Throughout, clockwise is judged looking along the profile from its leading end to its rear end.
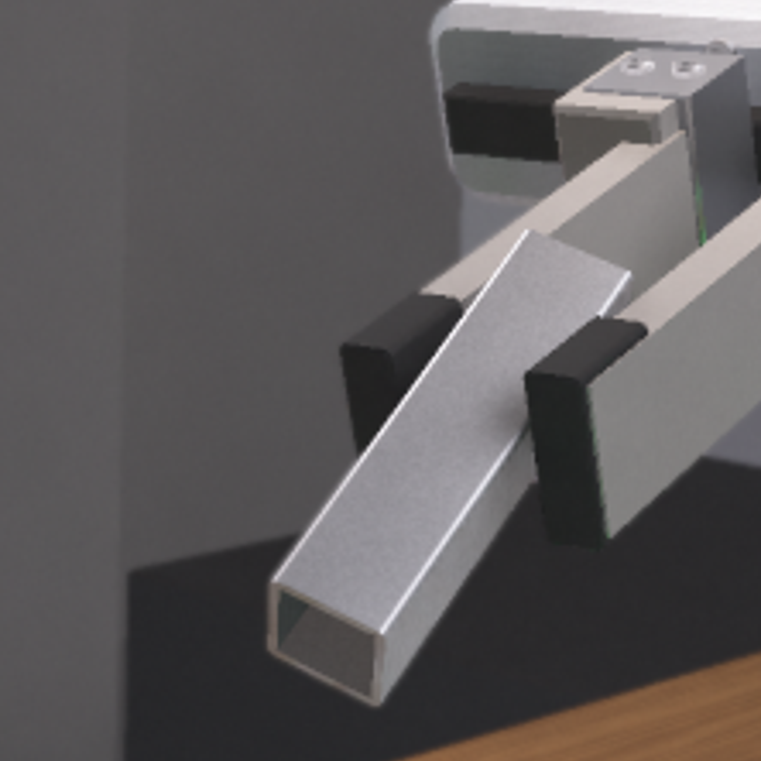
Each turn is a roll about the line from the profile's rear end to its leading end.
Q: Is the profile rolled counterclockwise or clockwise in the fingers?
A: clockwise
